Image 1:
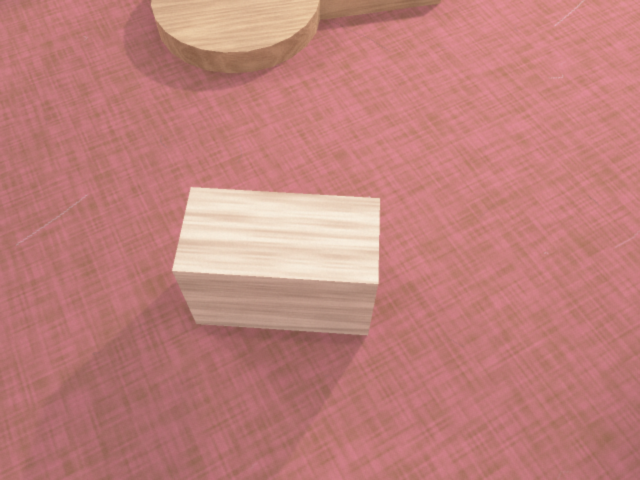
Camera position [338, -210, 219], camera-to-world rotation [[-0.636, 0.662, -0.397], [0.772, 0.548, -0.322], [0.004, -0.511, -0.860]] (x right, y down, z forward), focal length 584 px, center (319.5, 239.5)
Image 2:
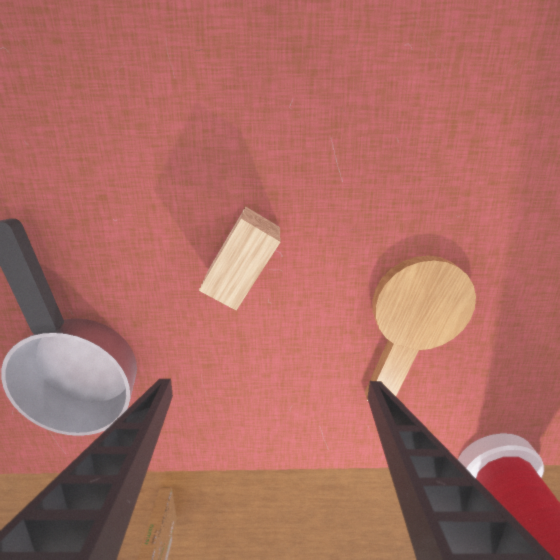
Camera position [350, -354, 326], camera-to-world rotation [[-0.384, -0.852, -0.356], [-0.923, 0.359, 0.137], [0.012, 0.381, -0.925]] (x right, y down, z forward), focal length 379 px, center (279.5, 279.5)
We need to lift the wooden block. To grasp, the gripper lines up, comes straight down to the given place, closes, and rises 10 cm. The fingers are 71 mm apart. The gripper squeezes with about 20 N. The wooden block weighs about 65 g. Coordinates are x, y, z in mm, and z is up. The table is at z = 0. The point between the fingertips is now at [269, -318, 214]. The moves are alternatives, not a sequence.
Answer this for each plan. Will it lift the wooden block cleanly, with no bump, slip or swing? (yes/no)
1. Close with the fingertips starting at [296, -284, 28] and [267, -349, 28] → no
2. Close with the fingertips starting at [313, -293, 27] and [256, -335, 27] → yes
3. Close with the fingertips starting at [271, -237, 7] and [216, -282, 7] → yes
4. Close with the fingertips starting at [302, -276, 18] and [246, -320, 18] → yes
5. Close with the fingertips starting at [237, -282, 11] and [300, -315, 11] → no
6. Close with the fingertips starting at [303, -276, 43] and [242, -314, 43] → yes
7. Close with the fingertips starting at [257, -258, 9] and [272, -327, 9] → no
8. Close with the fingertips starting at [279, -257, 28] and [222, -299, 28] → yes
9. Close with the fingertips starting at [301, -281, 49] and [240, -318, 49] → no
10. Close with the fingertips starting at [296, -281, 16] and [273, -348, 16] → no
